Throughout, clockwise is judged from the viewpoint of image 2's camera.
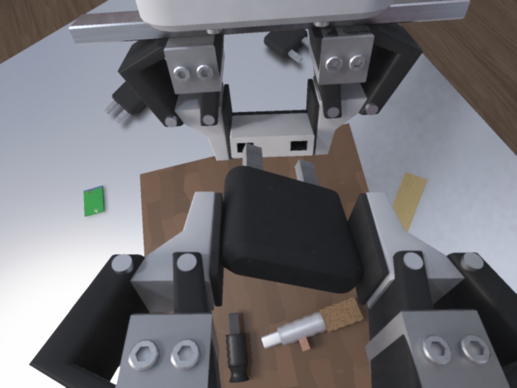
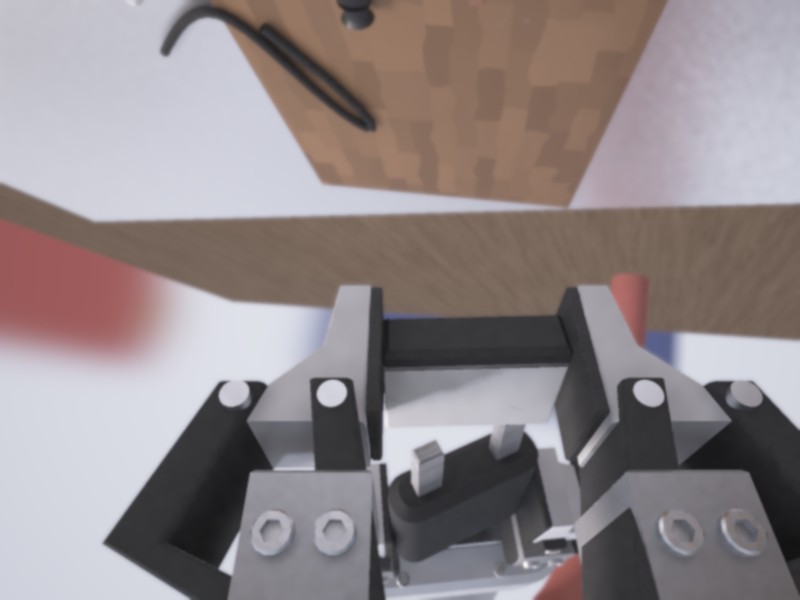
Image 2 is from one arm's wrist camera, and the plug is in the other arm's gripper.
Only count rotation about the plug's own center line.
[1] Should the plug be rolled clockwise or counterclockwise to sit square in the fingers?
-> clockwise
